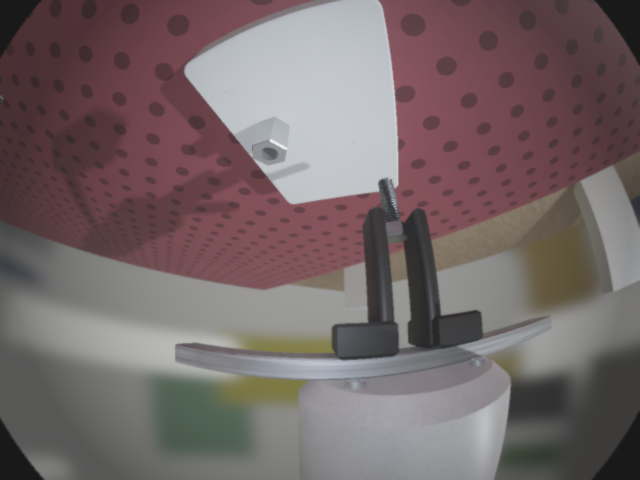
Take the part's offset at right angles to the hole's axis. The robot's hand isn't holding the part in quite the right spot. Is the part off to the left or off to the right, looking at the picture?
It's off to the right.
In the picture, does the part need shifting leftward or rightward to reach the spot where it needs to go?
It needs shifting leftward.
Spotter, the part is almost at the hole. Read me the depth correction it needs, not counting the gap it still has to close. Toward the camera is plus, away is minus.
+10.3 mm
